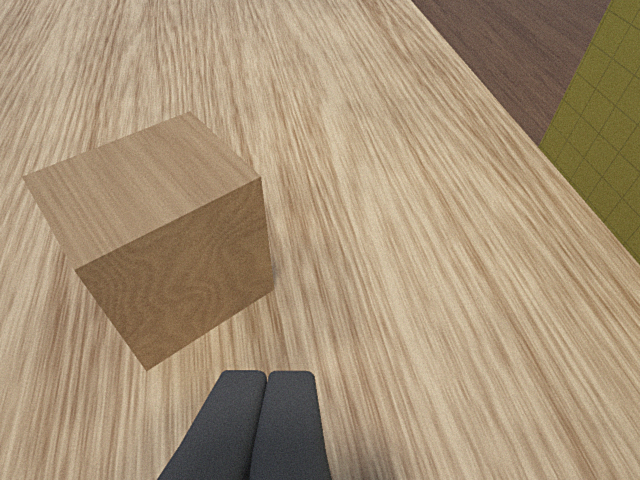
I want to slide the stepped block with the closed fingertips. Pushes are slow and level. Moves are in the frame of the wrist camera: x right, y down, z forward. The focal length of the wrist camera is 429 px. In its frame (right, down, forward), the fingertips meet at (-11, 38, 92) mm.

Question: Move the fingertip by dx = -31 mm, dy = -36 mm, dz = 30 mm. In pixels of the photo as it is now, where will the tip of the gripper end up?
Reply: (173, 245)

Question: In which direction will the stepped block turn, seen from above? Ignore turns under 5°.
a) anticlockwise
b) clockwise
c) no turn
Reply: c

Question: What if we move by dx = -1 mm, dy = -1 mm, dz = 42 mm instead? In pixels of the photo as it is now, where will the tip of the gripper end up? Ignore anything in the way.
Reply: (281, 356)
